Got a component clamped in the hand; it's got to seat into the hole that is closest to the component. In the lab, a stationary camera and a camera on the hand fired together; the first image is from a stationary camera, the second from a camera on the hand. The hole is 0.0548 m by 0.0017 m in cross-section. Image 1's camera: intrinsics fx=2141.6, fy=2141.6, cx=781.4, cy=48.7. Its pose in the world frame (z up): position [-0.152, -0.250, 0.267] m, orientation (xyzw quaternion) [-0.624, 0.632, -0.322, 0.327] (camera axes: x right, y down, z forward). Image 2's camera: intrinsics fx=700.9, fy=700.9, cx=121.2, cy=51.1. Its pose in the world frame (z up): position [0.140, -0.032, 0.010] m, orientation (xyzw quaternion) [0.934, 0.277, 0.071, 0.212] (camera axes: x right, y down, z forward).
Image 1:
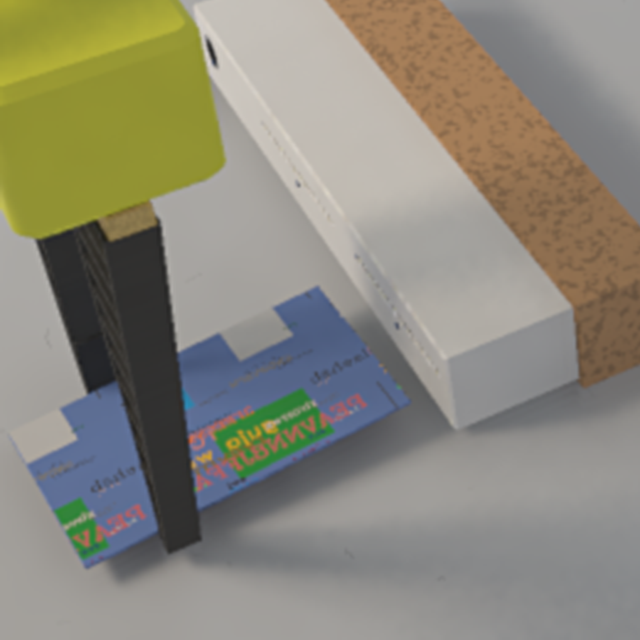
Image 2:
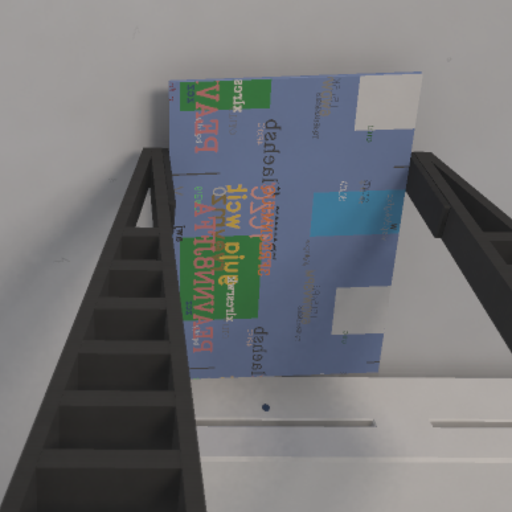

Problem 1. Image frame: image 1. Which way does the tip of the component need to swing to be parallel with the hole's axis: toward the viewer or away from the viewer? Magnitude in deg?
1 deg toward
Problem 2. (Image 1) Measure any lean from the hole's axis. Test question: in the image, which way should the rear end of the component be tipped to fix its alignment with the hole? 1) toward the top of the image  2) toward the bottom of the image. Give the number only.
1
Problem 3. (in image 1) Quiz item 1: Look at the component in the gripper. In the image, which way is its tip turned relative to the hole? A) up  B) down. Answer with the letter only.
A
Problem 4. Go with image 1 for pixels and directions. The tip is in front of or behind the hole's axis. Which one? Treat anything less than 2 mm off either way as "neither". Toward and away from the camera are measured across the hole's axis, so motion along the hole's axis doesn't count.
behind
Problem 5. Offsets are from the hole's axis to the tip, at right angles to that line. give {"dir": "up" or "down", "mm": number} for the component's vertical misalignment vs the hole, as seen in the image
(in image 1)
{"dir": "down", "mm": 4}
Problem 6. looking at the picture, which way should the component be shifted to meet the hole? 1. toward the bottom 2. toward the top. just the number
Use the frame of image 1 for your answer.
2
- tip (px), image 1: (363, 342)
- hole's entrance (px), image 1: (396, 314)
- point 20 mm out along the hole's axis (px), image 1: (323, 342)
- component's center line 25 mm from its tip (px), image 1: (275, 385)
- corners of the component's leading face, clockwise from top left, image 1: (320, 288), (408, 397), (409, 400), (321, 290)
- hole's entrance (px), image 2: (268, 422)
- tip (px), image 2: (274, 375)
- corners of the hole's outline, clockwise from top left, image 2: (165, 418), (370, 419), (372, 425), (166, 424)
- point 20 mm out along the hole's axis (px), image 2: (278, 367)
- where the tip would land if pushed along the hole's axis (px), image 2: (269, 399)
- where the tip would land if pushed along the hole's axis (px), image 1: (396, 329)
